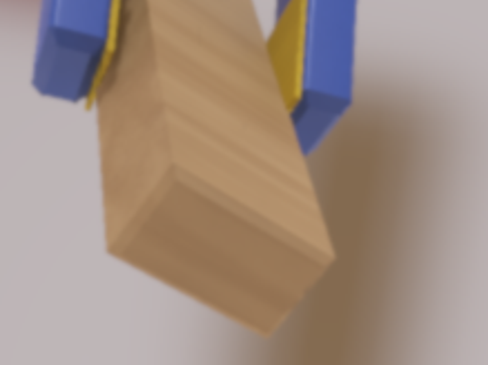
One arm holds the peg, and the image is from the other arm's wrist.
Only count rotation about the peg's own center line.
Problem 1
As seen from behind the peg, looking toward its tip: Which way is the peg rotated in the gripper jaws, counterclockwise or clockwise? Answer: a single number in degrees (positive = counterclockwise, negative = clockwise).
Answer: 20
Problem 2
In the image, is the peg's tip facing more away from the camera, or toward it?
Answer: Toward
